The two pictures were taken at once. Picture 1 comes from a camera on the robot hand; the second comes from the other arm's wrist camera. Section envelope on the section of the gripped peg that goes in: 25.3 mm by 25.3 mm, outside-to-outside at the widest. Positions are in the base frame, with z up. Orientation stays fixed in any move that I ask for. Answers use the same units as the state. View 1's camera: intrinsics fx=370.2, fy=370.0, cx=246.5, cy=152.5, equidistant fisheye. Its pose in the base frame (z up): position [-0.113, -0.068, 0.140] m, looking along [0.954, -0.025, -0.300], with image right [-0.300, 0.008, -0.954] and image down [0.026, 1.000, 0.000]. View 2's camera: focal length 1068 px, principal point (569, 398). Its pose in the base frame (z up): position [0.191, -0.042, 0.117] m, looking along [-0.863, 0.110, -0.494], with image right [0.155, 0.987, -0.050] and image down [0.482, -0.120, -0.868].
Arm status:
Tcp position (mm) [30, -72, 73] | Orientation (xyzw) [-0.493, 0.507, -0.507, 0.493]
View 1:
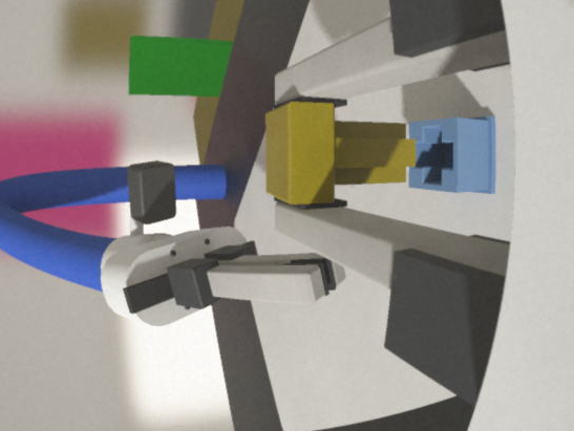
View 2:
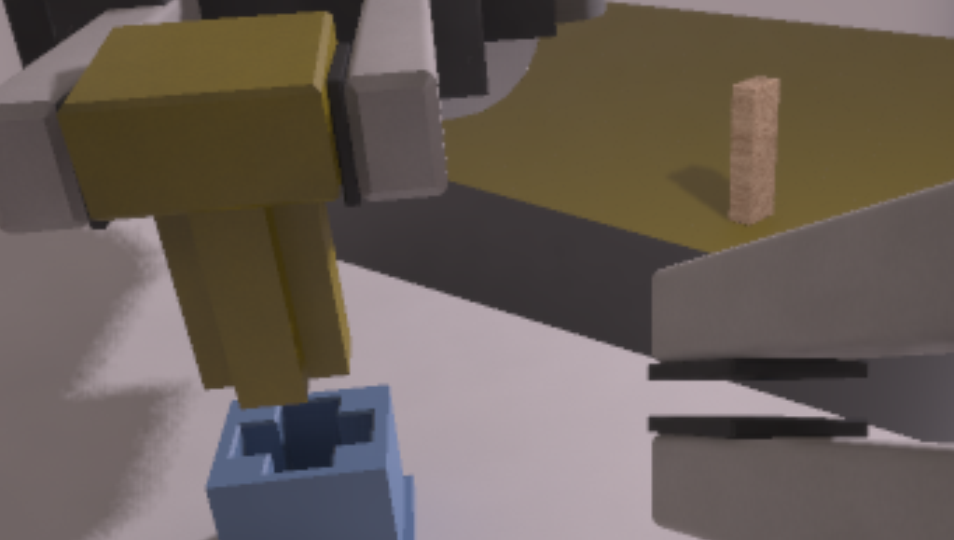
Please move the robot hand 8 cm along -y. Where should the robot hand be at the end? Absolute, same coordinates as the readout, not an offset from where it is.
[30, -152, 73]
